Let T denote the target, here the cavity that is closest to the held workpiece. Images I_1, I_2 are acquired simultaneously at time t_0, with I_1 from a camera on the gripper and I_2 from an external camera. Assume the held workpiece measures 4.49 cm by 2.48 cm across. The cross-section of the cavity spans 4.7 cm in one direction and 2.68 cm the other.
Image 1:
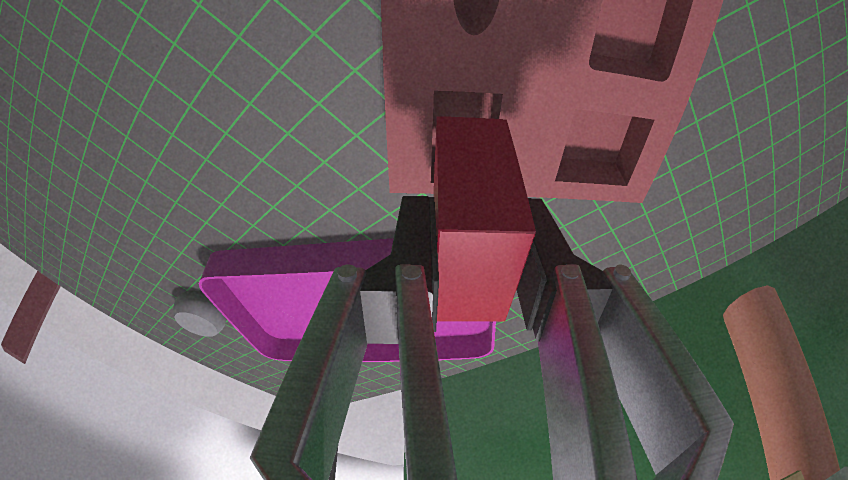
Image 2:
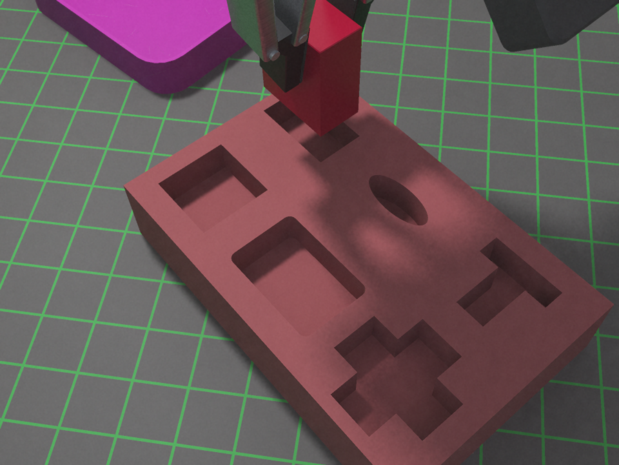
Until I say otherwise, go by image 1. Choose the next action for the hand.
It's lined up and straight, so push it straight in.

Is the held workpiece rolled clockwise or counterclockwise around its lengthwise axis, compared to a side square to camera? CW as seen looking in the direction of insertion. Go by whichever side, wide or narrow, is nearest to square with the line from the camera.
clockwise
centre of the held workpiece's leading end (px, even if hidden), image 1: (466, 166)
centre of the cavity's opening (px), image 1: (464, 141)
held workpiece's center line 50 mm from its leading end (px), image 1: (476, 270)
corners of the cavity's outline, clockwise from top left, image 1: (433, 90), (502, 93), (488, 184), (430, 182)
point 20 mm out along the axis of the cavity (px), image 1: (467, 170)
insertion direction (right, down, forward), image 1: [0.02, -0.75, 0.66]
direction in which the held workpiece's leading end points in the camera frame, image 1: [0.02, -0.75, 0.66]
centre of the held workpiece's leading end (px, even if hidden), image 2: (310, 99)
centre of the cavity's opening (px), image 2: (310, 123)
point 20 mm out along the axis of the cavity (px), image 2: (310, 96)
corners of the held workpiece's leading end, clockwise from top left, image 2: (265, 87), (300, 65), (357, 112), (320, 136)
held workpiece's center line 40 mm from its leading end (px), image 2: (308, 39)
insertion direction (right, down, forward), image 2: [0.02, 0.56, 0.83]
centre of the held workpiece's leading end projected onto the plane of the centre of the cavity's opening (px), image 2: (310, 123)
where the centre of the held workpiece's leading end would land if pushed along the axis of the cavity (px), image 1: (463, 141)
